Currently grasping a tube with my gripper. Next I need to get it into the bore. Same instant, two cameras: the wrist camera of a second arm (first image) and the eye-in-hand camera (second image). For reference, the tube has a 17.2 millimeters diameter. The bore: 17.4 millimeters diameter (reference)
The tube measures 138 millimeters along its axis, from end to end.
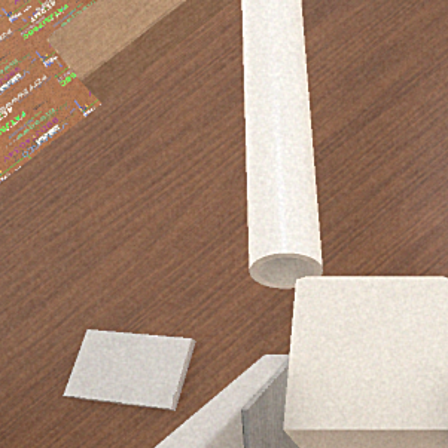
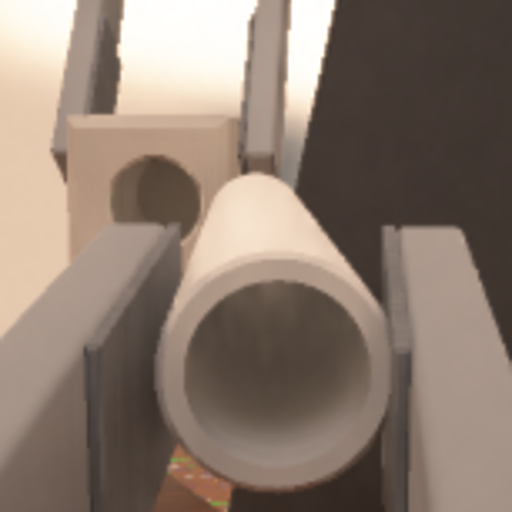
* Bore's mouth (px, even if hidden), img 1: [371, 308]
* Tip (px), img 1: [286, 271]
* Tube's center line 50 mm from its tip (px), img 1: [277, 110]
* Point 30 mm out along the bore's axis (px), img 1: [374, 200]
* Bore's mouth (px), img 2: [154, 204]
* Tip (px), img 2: [255, 221]
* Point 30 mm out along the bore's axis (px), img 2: [119, 220]
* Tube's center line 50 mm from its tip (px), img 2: [259, 248]
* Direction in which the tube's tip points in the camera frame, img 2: [-0.08, -0.06, 0.99]
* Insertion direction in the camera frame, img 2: [0.05, -0.09, 0.99]
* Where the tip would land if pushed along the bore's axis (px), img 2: [262, 215]
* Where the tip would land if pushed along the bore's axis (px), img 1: [282, 311]

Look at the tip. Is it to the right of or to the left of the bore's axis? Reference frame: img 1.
Left

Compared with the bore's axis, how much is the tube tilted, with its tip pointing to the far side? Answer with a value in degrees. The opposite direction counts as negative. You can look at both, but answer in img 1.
0

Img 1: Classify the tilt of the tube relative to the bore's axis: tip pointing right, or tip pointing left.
Right

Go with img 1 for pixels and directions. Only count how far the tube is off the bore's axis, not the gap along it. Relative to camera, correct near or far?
Near

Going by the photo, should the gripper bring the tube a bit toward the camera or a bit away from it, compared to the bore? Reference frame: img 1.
A bit toward the camera, 5 mm.

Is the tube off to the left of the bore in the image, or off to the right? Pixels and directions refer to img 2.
It's off to the right.

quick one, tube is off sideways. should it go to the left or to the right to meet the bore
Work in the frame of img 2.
to the left
